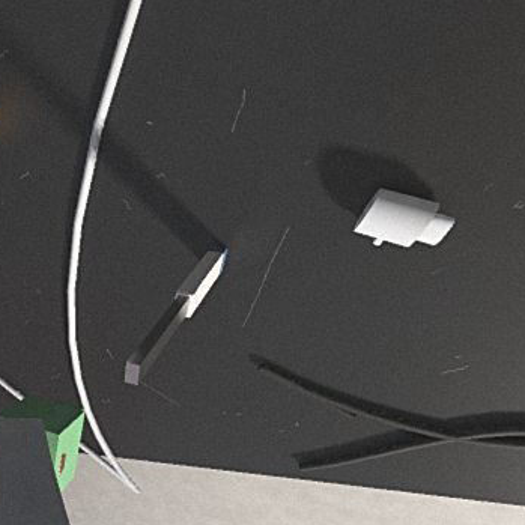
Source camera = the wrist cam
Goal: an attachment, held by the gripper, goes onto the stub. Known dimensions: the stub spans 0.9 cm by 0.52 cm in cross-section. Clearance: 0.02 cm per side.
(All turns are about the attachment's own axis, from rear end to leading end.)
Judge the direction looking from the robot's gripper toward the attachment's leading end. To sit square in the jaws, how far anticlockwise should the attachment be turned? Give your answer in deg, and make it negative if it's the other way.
-6
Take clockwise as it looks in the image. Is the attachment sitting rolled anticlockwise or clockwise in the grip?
anticlockwise
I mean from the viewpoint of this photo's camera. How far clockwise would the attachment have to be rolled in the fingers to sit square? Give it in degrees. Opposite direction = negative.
6
